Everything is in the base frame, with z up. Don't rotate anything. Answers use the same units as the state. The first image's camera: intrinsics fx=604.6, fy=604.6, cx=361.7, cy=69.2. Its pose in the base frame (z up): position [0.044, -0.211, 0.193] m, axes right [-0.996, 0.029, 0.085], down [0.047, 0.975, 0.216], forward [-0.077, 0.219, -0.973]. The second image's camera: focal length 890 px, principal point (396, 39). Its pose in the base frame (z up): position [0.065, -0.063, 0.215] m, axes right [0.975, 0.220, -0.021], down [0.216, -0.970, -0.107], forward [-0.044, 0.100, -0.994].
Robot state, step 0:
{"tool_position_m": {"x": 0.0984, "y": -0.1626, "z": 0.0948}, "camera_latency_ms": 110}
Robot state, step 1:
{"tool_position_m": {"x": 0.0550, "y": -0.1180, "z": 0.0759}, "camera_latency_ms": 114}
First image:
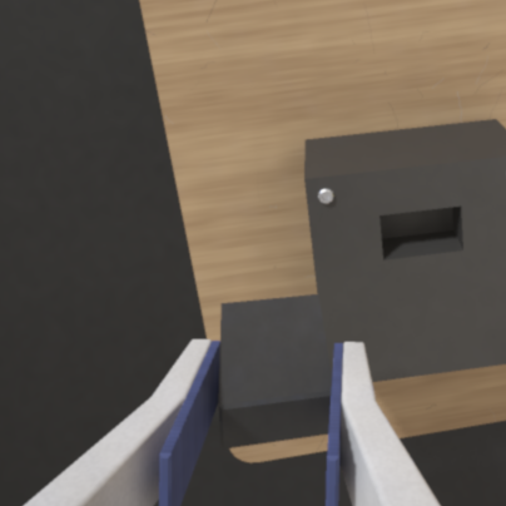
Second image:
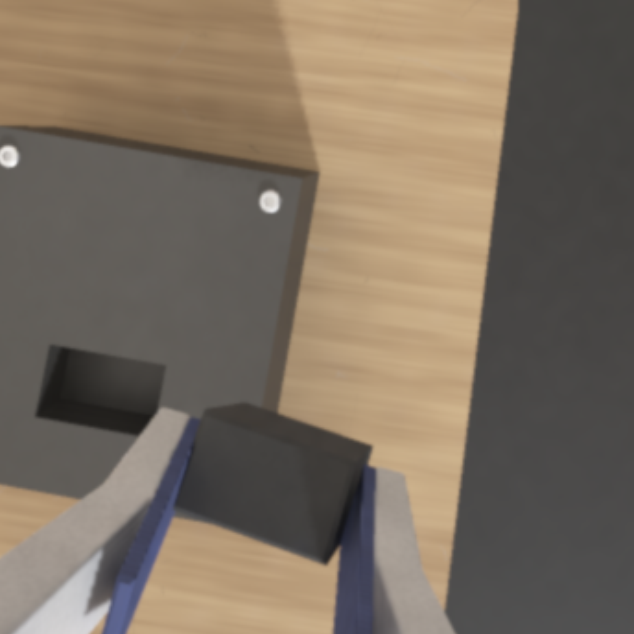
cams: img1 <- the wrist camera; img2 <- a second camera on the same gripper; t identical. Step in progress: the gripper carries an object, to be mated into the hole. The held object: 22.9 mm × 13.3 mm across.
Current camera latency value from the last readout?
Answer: 114 ms
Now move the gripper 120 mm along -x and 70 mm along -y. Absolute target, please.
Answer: {"x": -0.0650, "y": -0.1880, "z": 0.0759}
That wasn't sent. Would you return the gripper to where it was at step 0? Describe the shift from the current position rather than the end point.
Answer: {"x": 0.0434, "y": -0.0446, "z": 0.0189}
